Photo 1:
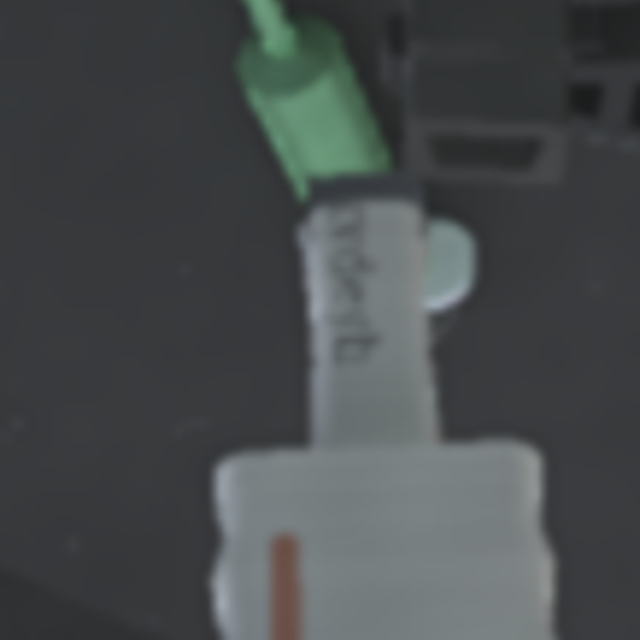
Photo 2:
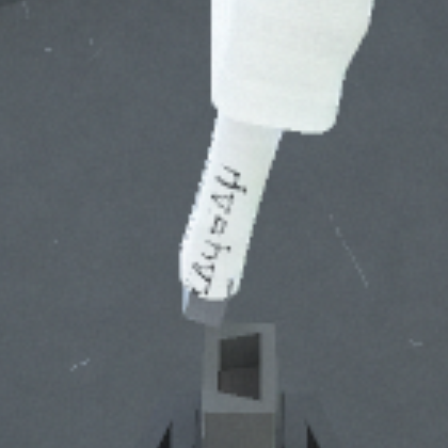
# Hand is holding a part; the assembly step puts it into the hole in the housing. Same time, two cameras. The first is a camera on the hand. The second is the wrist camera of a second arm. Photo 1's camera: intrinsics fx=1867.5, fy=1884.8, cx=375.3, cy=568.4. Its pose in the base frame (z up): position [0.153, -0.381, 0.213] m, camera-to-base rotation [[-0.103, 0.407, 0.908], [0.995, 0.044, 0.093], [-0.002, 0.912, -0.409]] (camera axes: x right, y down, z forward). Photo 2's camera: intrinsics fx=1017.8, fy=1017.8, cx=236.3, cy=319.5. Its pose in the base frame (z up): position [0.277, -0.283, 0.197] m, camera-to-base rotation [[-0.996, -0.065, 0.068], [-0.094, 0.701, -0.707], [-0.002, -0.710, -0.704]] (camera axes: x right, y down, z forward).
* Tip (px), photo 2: (201, 296)
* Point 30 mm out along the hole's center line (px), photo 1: (478, 464)

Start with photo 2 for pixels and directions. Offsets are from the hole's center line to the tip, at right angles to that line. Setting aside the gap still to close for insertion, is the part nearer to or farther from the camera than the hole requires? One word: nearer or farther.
farther

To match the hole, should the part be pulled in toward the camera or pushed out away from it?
Pulled in
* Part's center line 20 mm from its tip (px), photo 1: (372, 358)
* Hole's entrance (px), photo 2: (239, 365)
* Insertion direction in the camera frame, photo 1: [0.04, -0.91, 0.41]

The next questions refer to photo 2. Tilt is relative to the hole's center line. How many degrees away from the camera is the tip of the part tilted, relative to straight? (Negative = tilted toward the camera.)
5°
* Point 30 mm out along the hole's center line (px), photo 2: (241, 130)
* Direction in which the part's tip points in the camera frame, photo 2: [-0.21, 0.66, 0.72]
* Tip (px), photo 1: (363, 189)

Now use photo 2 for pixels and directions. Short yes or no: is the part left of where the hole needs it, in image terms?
Yes

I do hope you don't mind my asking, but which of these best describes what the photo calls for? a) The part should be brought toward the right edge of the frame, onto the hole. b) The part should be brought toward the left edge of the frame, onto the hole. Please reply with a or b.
a
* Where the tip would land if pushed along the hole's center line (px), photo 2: (201, 302)
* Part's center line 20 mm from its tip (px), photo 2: (237, 163)

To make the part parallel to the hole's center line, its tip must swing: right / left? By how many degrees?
12° right

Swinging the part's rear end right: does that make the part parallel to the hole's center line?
No
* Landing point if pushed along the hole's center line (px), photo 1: (363, 179)
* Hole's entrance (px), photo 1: (484, 152)

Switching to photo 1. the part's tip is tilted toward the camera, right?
no

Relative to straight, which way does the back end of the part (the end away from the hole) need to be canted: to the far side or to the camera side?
Far side
